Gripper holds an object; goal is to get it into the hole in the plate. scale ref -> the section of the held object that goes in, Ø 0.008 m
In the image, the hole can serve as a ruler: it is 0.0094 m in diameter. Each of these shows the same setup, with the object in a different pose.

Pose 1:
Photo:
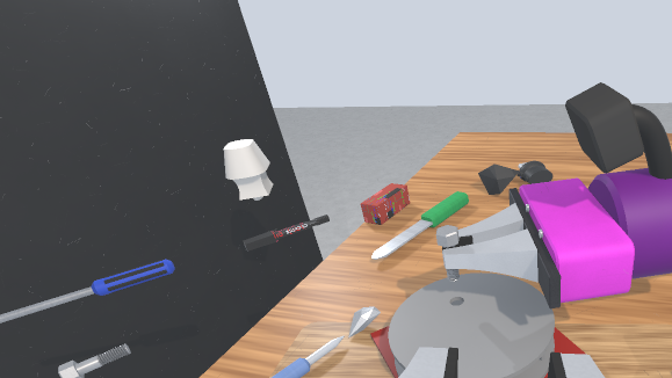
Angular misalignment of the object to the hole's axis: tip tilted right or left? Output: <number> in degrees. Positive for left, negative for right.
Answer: 0.0
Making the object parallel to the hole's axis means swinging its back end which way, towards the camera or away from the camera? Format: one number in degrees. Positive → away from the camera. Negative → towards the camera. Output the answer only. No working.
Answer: 0.0

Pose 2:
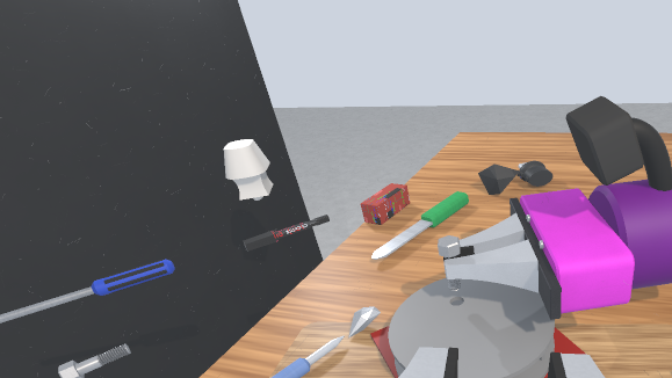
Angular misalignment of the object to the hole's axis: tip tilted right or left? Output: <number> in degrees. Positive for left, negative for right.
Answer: 0.0
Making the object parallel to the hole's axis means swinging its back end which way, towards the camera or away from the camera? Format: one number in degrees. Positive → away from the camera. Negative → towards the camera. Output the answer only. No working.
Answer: 0.0

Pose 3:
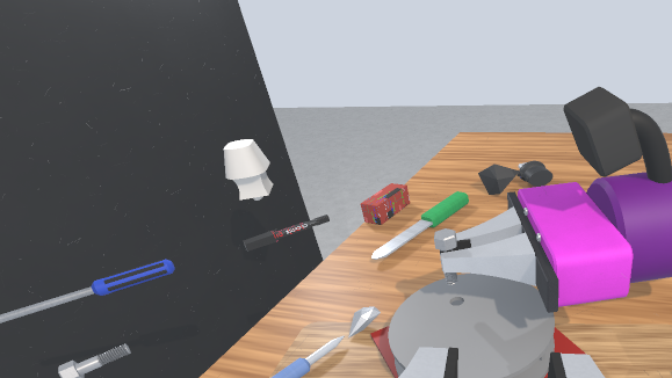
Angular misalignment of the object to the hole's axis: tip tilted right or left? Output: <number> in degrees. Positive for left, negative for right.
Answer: 0.0
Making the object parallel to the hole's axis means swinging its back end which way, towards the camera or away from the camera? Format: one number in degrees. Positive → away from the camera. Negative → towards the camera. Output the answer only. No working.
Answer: 0.0

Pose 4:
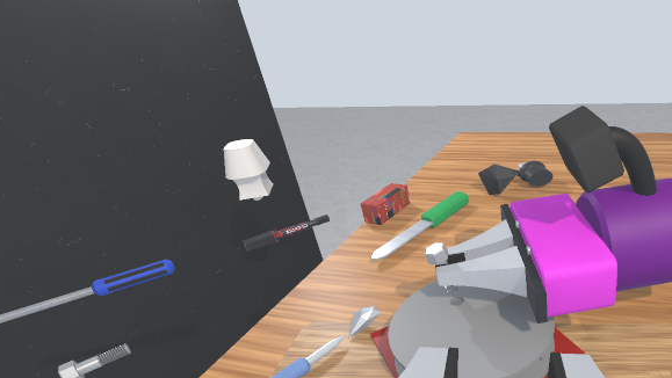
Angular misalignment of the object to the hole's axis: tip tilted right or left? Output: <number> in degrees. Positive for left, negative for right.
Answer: -13.3

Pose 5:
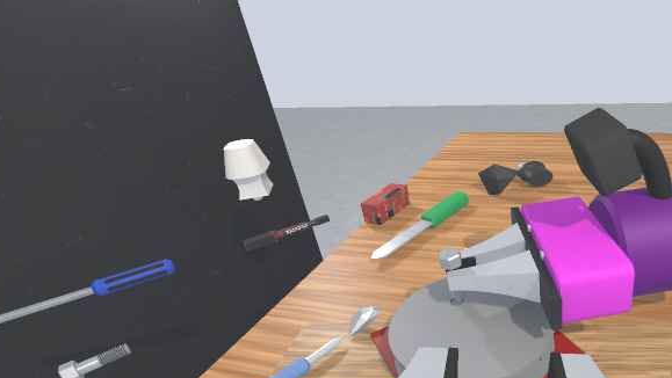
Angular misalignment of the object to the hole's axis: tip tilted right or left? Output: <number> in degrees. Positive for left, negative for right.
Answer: -4.4
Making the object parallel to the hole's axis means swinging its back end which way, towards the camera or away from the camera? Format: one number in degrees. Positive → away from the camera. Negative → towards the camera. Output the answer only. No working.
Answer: 3.0

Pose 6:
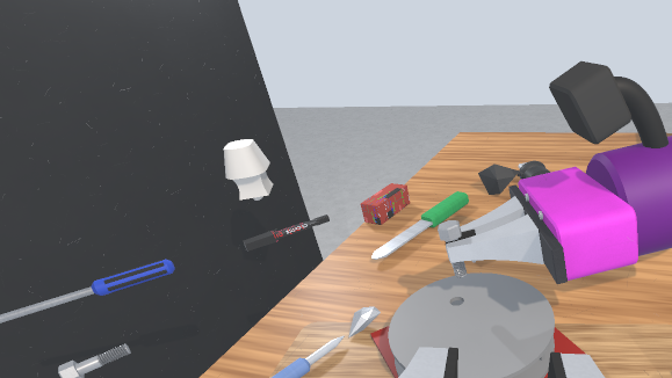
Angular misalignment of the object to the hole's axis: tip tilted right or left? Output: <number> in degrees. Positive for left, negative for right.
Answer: -6.2
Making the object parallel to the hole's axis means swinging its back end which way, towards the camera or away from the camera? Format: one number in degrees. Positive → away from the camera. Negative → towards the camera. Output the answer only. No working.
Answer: -6.1

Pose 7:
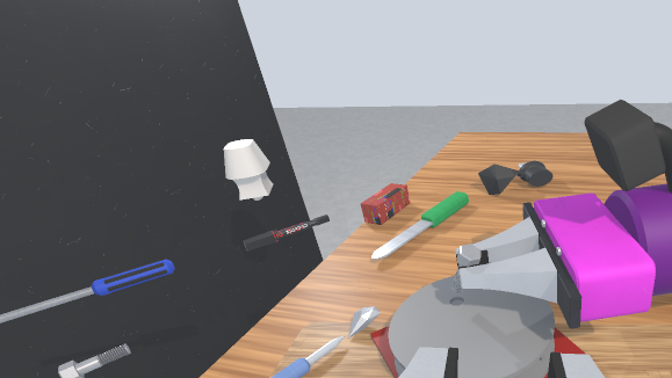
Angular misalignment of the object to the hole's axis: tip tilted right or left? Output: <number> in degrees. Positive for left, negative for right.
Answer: 18.5
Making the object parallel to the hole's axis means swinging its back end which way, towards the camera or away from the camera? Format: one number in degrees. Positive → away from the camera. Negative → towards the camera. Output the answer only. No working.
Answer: 15.7
